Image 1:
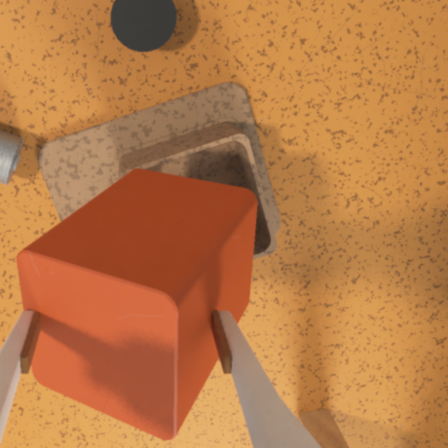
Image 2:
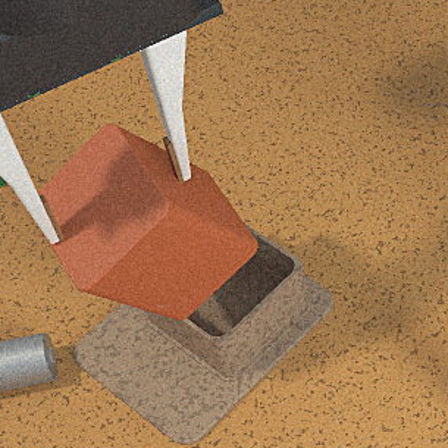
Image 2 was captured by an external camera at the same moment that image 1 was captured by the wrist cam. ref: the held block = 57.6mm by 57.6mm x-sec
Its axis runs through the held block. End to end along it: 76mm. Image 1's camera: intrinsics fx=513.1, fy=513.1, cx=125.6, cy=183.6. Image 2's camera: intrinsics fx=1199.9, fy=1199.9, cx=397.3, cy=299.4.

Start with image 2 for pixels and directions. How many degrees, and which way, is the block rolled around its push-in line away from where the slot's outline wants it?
19° clockwise.

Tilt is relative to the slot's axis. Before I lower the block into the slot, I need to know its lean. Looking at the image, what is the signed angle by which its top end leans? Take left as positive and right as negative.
27°

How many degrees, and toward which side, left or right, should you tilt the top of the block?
27 degrees, right

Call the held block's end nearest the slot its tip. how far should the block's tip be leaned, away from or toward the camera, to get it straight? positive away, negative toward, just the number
-15°

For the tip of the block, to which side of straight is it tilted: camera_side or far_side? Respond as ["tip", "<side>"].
["tip", "far_side"]

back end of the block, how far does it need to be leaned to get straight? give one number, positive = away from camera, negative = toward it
+15°

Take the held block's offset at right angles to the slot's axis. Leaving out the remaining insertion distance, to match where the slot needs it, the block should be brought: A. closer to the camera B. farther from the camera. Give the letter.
B

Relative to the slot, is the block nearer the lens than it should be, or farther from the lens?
Nearer

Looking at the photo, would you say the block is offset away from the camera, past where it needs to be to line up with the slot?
No

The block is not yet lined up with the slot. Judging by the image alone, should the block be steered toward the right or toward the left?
Toward the right
